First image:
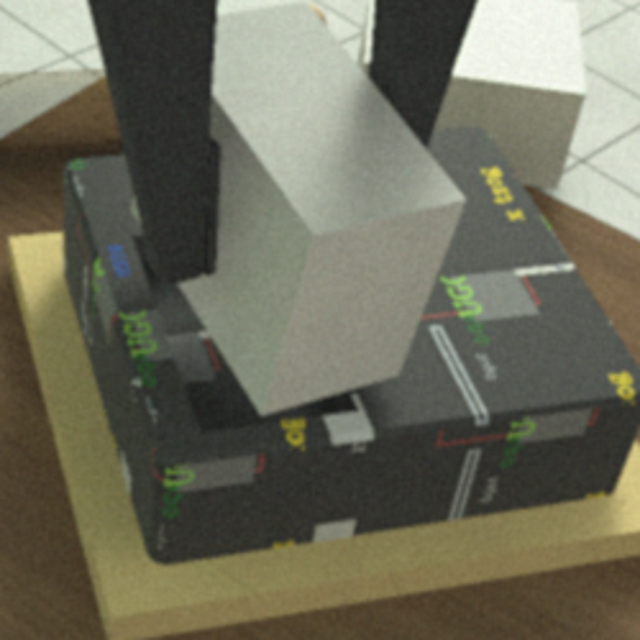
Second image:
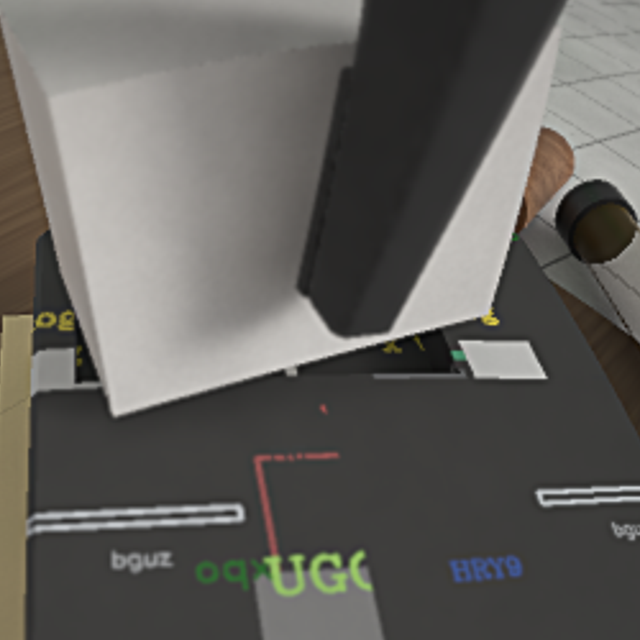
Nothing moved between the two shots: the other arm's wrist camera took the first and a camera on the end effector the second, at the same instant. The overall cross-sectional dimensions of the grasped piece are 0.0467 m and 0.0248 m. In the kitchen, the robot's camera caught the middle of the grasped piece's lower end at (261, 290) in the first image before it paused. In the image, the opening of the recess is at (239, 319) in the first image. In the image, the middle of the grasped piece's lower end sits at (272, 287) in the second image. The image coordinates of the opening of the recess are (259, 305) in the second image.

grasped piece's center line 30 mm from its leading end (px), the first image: (299, 148)
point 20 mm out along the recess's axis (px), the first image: (252, 222)
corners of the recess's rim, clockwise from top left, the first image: (131, 236), (273, 222), (359, 411), (200, 432)
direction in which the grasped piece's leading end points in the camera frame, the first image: [-0.19, 0.65, 0.74]
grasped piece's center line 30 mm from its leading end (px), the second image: (275, 61)
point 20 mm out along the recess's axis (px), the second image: (276, 169)
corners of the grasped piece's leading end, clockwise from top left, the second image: (60, 272), (389, 194), (488, 314), (113, 416)
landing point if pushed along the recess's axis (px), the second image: (267, 321)
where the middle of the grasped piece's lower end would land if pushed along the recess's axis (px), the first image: (257, 315)

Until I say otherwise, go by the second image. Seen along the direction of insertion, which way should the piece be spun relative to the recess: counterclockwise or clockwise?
It should be spun clockwise.

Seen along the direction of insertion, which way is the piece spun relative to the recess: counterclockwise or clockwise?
It's spun counterclockwise.

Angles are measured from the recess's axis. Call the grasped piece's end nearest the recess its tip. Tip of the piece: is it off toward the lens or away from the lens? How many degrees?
Away from the lens, 5°

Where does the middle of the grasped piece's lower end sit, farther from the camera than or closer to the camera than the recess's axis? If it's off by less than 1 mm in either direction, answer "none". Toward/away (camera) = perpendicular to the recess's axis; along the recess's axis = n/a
closer

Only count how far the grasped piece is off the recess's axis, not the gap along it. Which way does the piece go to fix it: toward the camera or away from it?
Away from the camera, 3 mm.

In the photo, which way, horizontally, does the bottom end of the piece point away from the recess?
Right

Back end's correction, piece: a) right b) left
a

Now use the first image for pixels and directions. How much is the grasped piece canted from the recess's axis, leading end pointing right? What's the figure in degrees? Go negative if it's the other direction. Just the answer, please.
-5

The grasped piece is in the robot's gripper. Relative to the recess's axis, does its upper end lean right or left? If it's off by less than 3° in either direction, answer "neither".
right
